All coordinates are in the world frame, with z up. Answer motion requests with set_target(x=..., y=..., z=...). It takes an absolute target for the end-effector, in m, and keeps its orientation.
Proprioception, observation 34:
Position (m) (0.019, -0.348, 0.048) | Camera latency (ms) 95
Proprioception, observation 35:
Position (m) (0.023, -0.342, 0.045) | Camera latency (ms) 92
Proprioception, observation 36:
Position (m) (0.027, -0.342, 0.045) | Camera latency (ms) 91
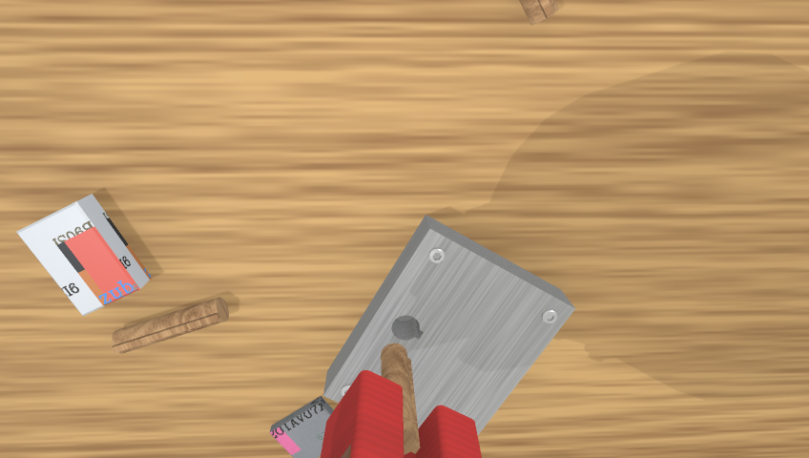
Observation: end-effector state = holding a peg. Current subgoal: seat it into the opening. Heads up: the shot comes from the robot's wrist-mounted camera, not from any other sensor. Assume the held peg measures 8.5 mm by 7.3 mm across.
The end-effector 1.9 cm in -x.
set_target(x=0.008, y=-0.342, z=0.045)

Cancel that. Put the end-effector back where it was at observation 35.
set_target(x=0.023, y=-0.342, z=0.045)

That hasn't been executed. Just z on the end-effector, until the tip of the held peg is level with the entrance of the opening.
set_target(x=0.027, y=-0.342, z=0.039)
